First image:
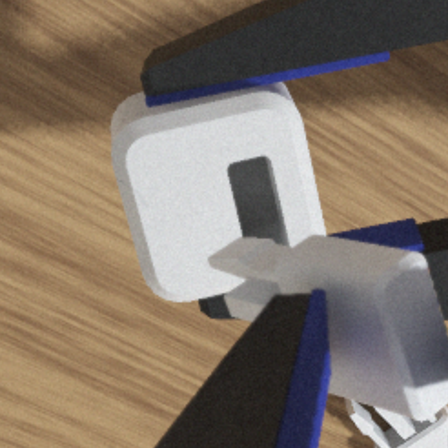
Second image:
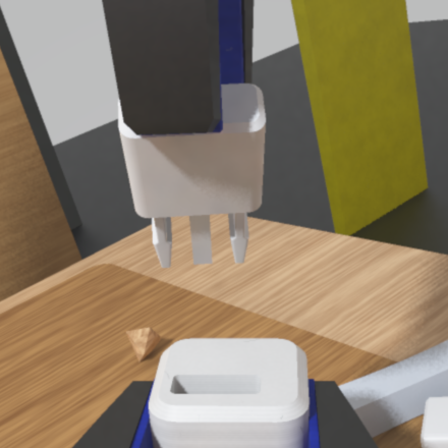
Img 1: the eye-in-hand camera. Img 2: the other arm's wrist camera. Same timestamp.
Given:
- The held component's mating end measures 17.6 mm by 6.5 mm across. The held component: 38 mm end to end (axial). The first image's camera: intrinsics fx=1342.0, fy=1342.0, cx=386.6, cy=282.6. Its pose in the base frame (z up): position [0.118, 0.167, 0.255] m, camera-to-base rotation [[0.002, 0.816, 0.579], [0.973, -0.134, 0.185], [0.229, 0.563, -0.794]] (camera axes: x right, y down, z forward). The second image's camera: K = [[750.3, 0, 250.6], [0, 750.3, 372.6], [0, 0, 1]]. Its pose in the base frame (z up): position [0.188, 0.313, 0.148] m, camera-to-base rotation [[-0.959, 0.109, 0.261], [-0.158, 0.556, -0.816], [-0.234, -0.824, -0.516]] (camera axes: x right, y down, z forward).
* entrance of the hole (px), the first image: x=259, y=211
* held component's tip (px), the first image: x=241, y=294
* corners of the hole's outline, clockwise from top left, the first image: x=225, y=164, x=269, y=153, x=292, y=256, x=249, y=267
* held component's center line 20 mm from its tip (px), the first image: x=330, y=316
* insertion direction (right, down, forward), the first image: [-0.19, -0.38, 0.90]
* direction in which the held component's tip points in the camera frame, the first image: [-0.68, -0.14, 0.72]
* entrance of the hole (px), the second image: x=216, y=384
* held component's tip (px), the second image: x=202, y=251
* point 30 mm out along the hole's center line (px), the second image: x=208, y=247
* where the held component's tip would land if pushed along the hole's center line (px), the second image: x=209, y=368
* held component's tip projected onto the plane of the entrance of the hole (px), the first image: x=226, y=230

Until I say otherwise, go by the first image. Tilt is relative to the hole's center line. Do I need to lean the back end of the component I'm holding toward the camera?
No.

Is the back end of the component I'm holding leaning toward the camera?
Yes.

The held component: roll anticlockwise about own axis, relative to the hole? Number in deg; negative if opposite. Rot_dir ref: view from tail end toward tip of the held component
+7

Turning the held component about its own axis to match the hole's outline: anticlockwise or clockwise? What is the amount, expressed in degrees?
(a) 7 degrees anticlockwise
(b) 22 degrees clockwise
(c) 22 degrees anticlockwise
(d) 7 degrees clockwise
d

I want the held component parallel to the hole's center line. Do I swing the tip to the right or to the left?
right

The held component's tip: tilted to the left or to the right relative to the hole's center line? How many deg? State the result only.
33 degrees left

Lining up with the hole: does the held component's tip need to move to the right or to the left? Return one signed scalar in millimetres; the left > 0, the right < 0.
-6.1

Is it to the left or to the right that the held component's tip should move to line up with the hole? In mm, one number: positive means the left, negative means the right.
-6.1

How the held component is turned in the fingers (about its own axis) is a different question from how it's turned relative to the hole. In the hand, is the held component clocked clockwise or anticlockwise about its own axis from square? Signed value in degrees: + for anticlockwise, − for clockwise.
+20

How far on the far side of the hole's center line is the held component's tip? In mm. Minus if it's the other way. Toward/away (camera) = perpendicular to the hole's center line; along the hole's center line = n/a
+1.7

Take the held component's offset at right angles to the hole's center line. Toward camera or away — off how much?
1.7 mm away from the camera.

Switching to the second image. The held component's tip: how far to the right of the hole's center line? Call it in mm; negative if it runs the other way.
-1.3

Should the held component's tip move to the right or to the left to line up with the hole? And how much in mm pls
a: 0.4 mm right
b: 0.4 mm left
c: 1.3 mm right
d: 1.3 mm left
c
